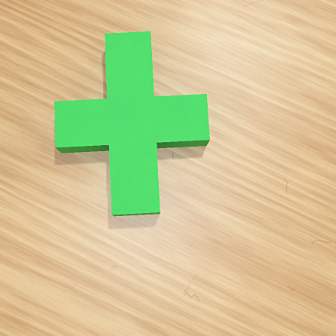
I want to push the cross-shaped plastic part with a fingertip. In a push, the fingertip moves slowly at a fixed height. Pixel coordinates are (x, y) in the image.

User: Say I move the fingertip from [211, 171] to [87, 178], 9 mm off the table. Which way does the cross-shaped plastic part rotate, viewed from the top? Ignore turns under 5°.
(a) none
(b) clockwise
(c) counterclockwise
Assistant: b
